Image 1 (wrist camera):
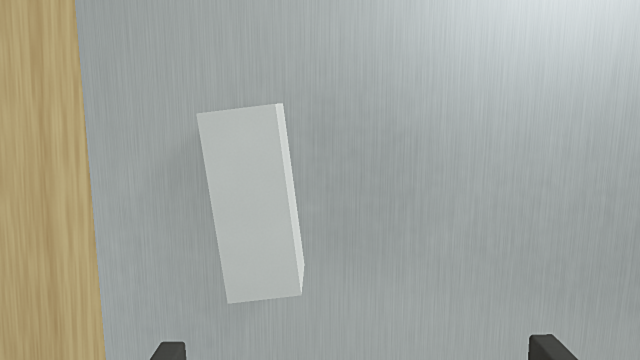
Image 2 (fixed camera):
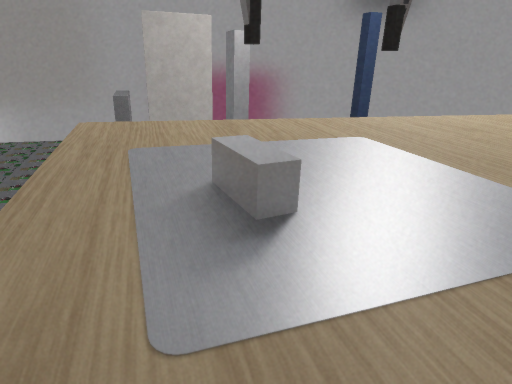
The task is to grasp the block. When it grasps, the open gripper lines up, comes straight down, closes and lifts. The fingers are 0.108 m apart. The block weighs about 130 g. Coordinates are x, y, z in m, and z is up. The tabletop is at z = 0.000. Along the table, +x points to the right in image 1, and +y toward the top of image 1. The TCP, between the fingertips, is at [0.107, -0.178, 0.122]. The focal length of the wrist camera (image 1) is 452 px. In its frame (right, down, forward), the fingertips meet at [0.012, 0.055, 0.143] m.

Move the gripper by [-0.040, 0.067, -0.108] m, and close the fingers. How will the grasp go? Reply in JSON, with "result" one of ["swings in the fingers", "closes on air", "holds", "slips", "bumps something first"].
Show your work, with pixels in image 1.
Open fingertips: [163, 126] and [368, 122]
Their height above the table: 0.014 m
Way in: clear.
The fingers overlap it by 0.029 m from their tips.
Width at the pads: 0.036 m
Once gripped, the pads press on it head-on.
Weight: about 130 g
Center of mass: [256, 198], 0.038 m horizontally from the middle of where it's gripped
The pads can hold that.
Answer: {"result": "holds"}
